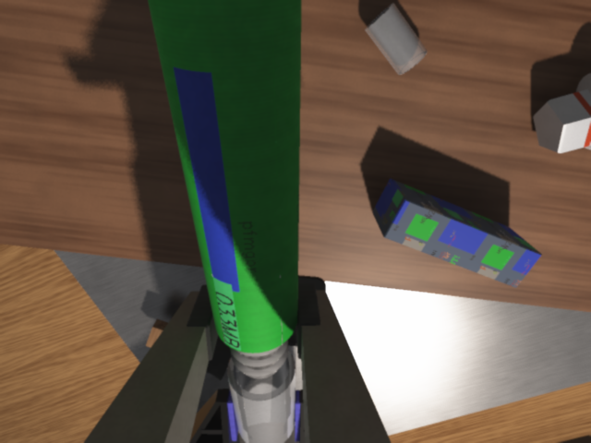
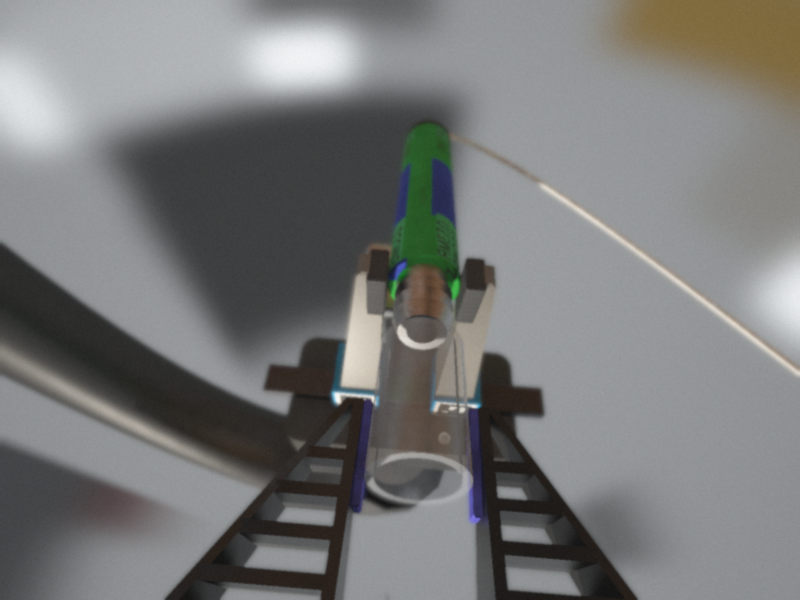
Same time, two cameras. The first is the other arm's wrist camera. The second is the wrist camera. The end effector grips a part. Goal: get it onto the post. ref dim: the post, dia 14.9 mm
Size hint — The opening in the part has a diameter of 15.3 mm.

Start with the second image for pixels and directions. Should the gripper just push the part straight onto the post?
Yes. It's lined up and straight, so push it straight on.
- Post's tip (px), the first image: (260, 358)
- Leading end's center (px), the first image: (261, 366)
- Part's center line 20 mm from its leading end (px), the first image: (264, 402)
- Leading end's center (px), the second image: (421, 346)
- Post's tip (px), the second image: (422, 332)
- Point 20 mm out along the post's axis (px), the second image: (420, 405)
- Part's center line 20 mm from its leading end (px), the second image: (419, 424)
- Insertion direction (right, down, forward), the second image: [0.06, -0.65, 0.76]
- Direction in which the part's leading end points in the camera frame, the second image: [0.06, -0.65, 0.76]
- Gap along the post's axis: 4.2 mm
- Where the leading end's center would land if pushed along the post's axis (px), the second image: (422, 332)
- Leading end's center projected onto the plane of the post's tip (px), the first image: (260, 358)
